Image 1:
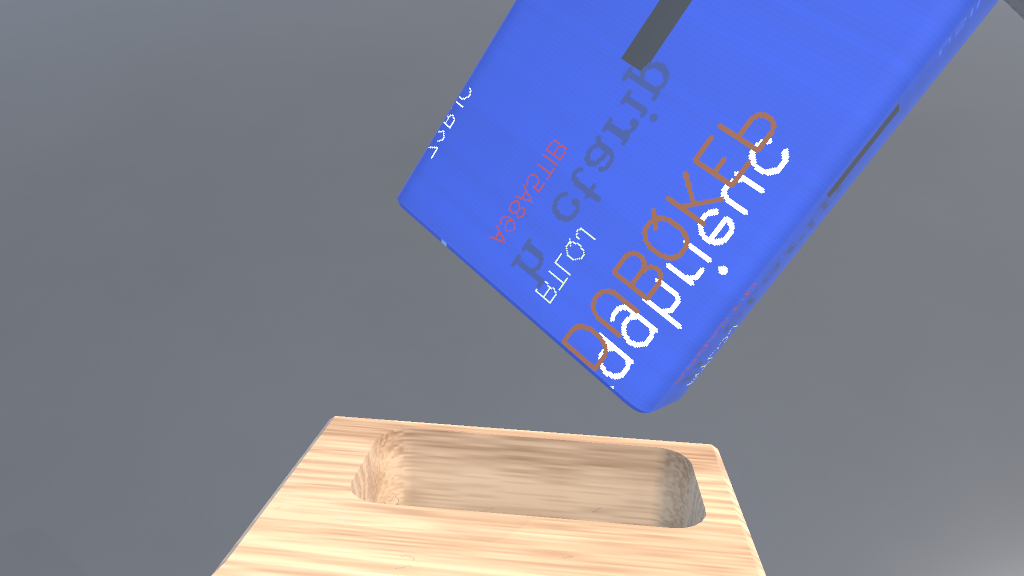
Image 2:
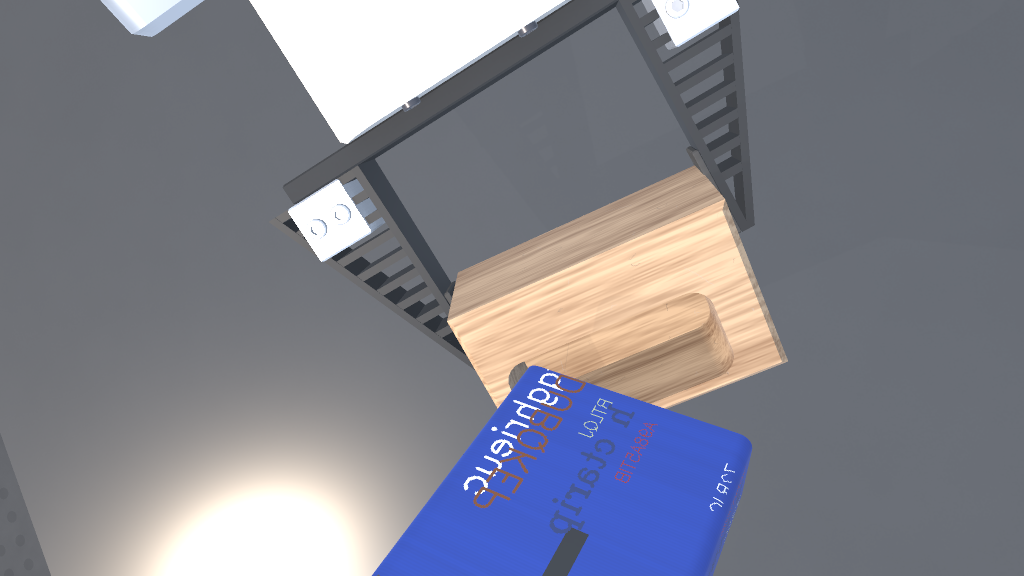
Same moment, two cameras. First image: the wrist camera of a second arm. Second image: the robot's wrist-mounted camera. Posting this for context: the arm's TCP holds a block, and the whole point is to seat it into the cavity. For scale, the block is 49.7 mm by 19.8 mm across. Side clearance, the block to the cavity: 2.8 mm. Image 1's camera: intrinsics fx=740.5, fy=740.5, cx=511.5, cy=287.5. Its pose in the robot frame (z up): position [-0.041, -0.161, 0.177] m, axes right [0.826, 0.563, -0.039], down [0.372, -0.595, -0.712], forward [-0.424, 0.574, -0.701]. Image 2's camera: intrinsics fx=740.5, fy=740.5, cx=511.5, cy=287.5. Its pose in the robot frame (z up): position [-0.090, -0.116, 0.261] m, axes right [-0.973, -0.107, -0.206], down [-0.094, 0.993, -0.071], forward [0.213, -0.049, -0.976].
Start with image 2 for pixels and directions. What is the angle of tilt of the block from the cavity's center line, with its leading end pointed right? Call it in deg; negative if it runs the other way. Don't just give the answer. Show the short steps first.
Leading end at [631, 428]
30 mm back along its center line: [572, 536]
If it were straight, that would be at [653, 525]
The difference has a component of 82.6 px left
At about 5.48 px/mm, that's 82.6 / 5.48 = 15.1 mm
Its tail end leans asin(15.1 / 30) = 30° that way, so its leading end points right
Answer: 30

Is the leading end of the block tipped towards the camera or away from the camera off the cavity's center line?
towards

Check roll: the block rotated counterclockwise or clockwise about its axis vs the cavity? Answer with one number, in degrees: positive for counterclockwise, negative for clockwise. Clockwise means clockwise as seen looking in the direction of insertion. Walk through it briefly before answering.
Across its leading end, its midline runs from [531, 393] to [744, 469]
Matched to the cavity, that would run from [542, 430] to [739, 426]
So it's rolled about 27° clockwise
Answer: -27

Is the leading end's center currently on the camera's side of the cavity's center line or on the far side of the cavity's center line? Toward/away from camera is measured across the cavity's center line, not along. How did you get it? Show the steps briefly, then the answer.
Image 2: leading end at [631, 428], cavity at [620, 369]
Image 1: leading end at [534, 298], cavity at [528, 472]
Let g be the gap along the axis, d the offset away from image 2's camera, and s the offset to the right in image 2
s ≈ -0.4 mm
In image 2 it looks 12.9 mm out along the axis: 0.51 g + 0.86 d = 12.9
In image 1 it looks 25.4 mm out along the axis: 0.87 g + 0.47 d + 0.12 s = 25.4
Solving: g = 31.1 mm, d = -3.5 mm
Answer: camera's side

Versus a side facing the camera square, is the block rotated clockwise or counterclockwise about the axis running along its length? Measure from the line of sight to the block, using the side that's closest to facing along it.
counterclockwise
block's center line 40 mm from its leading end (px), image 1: [697, 63]
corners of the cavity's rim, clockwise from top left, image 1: [383, 426], [687, 449], [711, 531], [340, 500]
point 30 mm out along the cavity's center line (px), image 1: [537, 298]
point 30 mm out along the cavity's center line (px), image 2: [635, 438]
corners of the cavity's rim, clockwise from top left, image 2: [500, 371], [705, 285], [740, 368], [542, 445]
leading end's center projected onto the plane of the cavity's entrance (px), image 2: [615, 358]
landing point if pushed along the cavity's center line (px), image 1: [525, 483]

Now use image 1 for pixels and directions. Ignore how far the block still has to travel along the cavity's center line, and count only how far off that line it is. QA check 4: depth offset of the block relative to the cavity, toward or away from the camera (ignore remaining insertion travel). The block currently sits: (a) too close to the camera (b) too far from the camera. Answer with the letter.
a

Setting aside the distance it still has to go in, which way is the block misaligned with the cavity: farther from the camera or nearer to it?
Nearer
